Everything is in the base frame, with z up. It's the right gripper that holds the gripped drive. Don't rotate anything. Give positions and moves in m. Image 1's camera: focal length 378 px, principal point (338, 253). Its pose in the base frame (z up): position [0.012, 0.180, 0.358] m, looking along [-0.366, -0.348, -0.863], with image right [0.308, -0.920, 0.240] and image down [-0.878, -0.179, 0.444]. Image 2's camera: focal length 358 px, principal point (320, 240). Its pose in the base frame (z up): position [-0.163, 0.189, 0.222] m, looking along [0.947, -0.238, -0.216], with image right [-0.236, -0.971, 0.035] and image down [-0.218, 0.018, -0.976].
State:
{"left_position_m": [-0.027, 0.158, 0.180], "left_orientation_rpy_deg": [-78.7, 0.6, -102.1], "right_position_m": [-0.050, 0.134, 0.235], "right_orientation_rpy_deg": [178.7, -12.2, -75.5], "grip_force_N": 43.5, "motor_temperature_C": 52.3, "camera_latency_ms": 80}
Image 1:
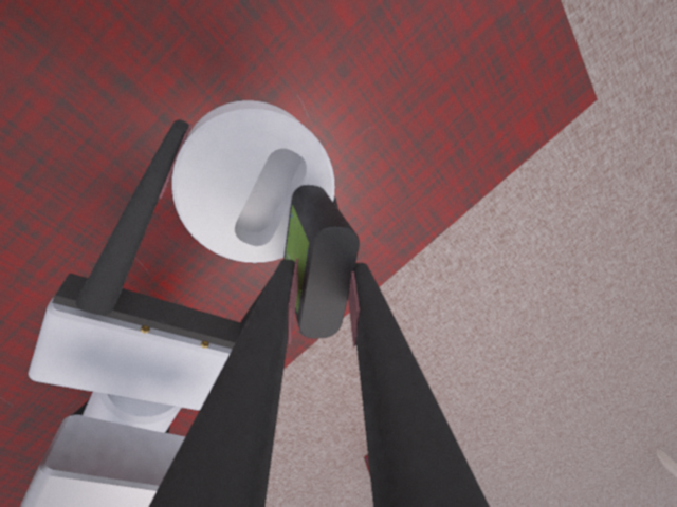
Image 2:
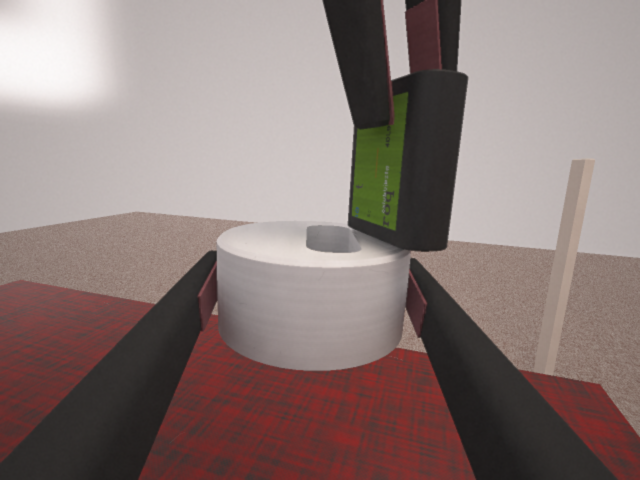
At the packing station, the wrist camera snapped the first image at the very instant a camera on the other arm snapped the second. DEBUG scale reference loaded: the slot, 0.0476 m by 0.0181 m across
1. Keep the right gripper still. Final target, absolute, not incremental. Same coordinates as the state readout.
[-0.050, 0.134, 0.235]
